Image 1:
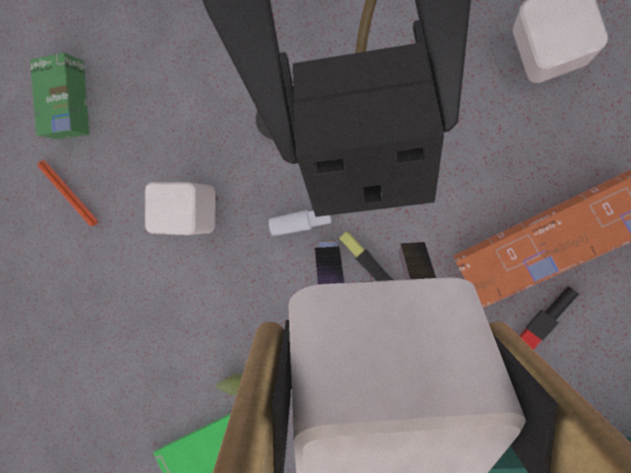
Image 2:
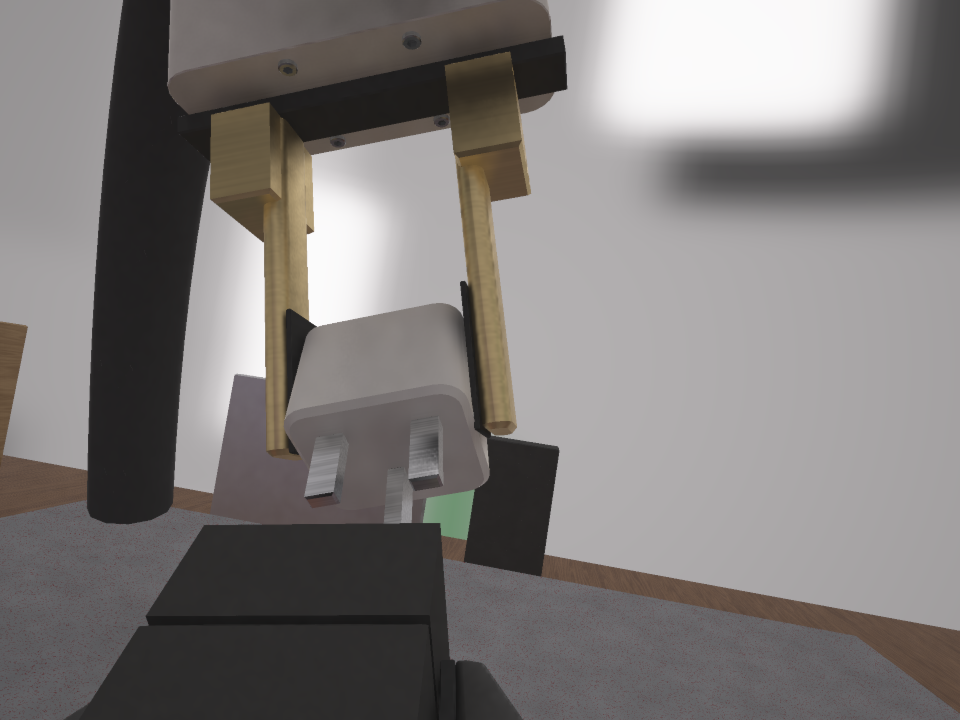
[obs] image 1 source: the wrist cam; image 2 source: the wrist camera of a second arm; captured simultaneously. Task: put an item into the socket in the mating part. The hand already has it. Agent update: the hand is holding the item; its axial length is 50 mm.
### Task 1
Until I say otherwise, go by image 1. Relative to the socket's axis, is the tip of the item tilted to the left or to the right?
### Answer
left

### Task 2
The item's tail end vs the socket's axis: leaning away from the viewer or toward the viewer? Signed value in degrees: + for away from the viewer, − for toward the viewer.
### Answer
-16

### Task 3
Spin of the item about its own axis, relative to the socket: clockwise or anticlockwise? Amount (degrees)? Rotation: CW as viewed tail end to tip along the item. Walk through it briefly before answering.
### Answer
Across its tip, its midline runs from (314, 274) to (417, 269)
Matched to the socket, that would run from (315, 280) to (417, 263)
So it's rolled about 10° clockwise
Final answer: 10° clockwise

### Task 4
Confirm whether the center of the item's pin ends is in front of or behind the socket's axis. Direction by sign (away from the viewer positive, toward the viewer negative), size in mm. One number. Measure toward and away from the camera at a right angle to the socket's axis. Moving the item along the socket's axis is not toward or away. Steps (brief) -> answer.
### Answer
Image 1: tip at (366, 272), socket at (371, 181)
Image 2: tip at (387, 519), socket at (334, 599)
Let g be the gap along the axis, d the offset away from image 1's camera, and s the offset to the right in image 1
s ≈ -4.5 mm
In image 1 it looks 24.2 mm out along the axis: 0.83 g + 0.56 d + 0.01 s = 24.2
In image 2 it looks 17.7 mm out along the axis: 0.75 g - 0.63 d - 0.22 s = 17.7
Solving: g = 26.1 mm, d = 4.6 mm
Final answer: 4.6

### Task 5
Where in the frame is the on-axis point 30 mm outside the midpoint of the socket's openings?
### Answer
(383, 277)

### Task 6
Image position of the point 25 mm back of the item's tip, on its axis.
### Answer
(381, 353)

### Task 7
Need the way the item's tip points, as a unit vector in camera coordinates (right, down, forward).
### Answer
[-0.07, -0.72, 0.69]

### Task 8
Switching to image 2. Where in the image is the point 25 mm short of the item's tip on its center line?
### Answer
(393, 432)

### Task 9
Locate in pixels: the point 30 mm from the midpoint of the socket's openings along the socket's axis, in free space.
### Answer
(367, 491)

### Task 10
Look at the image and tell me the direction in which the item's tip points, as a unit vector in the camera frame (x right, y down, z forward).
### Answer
[0.05, 0.65, -0.75]

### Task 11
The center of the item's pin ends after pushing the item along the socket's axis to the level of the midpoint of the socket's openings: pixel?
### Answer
(363, 618)

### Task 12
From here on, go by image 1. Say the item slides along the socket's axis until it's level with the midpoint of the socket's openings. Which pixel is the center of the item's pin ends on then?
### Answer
(357, 191)
